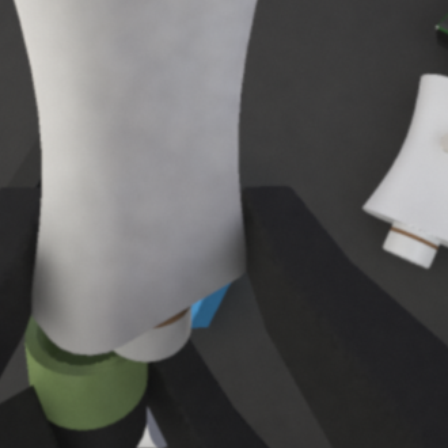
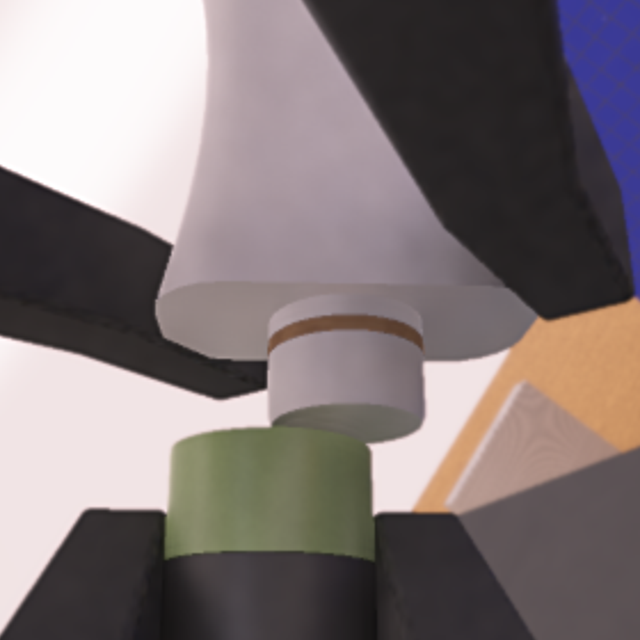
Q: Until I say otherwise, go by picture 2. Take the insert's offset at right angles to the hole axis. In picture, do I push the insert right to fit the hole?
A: No
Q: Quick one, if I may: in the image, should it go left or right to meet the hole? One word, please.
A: left
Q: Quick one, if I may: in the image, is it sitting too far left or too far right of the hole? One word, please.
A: right
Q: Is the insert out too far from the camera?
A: No
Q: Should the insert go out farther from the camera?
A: Yes
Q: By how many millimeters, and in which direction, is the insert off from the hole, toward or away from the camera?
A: 7.9 mm toward the camera
